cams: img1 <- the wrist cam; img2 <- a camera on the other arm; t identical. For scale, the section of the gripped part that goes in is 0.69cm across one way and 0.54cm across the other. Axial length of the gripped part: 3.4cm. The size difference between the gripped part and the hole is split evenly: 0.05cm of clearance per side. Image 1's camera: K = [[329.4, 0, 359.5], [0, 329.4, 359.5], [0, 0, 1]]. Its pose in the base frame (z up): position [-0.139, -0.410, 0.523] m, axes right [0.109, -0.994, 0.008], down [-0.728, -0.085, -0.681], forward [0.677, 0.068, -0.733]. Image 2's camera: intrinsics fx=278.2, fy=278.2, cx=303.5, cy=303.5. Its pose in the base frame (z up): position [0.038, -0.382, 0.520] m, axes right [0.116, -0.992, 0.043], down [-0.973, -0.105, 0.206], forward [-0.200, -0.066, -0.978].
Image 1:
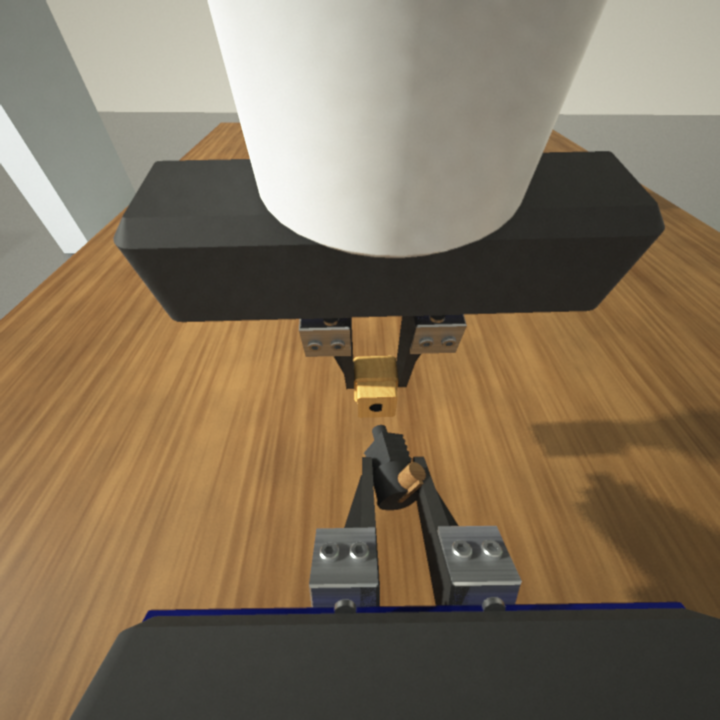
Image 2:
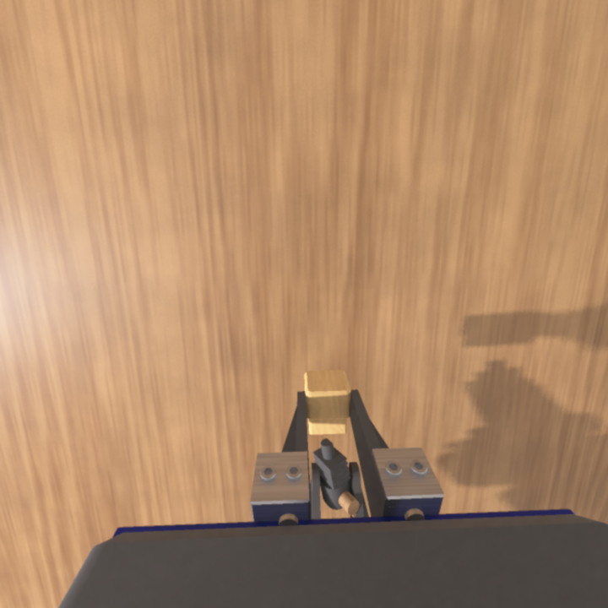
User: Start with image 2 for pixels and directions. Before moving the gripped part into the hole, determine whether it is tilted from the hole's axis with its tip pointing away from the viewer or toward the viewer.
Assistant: away
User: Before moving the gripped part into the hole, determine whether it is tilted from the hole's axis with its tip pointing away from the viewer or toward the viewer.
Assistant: away
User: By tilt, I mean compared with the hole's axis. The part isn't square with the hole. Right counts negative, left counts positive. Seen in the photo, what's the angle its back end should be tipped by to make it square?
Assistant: 10°
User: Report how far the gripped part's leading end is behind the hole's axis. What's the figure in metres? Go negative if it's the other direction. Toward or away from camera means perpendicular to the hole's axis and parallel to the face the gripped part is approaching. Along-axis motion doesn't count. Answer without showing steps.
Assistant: -0.0012
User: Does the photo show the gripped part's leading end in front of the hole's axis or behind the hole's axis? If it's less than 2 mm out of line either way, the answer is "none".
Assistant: none
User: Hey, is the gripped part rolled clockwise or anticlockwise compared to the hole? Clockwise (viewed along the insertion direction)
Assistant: clockwise
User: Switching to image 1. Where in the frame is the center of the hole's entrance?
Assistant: [377, 407]
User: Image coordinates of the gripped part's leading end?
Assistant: [379, 429]
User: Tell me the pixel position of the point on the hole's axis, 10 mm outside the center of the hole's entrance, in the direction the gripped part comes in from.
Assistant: [378, 426]
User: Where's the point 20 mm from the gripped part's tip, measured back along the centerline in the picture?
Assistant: [390, 469]
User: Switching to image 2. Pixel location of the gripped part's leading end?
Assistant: [326, 442]
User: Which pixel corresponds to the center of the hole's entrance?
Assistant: [326, 421]
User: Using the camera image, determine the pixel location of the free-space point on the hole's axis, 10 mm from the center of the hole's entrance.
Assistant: [326, 437]
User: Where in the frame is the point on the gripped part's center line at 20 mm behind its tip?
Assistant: [333, 475]
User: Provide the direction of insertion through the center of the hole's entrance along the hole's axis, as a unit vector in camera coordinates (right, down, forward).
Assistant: [-0.02, -0.96, -0.27]
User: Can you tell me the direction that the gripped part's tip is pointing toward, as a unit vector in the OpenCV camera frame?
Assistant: [-0.19, -0.97, -0.16]
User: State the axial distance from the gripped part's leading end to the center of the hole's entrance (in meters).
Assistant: 0.0118 m
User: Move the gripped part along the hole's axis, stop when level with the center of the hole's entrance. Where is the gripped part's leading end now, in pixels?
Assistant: [326, 422]
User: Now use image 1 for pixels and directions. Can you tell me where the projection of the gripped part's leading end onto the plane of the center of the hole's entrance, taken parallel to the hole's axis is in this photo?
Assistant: [377, 406]
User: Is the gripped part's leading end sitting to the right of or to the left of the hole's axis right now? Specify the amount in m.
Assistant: right, 0.0002 m
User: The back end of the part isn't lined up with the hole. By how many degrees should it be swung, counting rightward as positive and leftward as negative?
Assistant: -10°
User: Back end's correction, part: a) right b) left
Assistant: b
